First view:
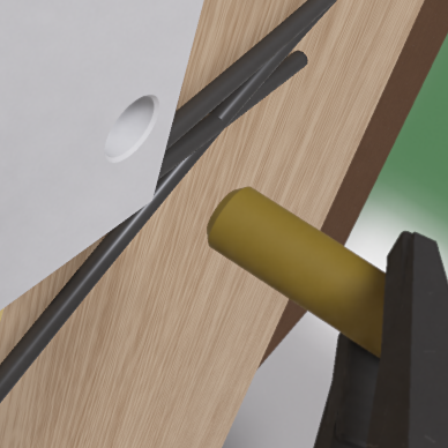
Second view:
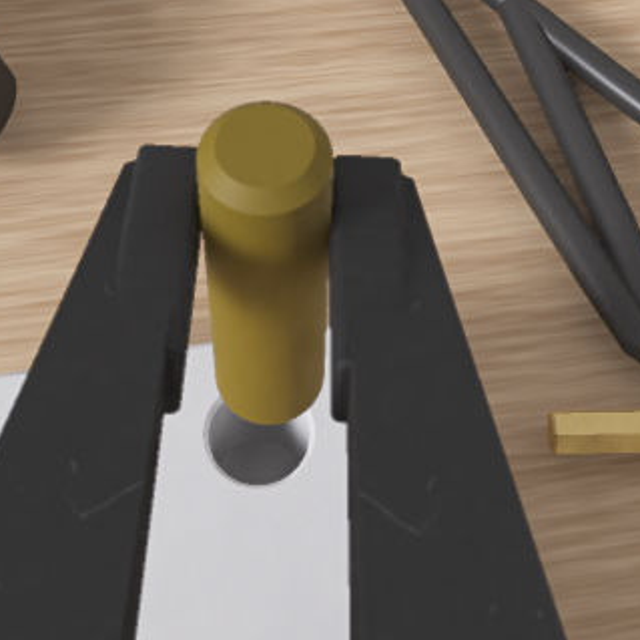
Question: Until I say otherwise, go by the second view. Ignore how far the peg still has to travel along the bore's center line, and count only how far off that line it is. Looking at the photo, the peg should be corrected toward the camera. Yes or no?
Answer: No
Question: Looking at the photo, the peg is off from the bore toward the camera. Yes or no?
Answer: Yes
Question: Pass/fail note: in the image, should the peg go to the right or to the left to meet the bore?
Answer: To the left
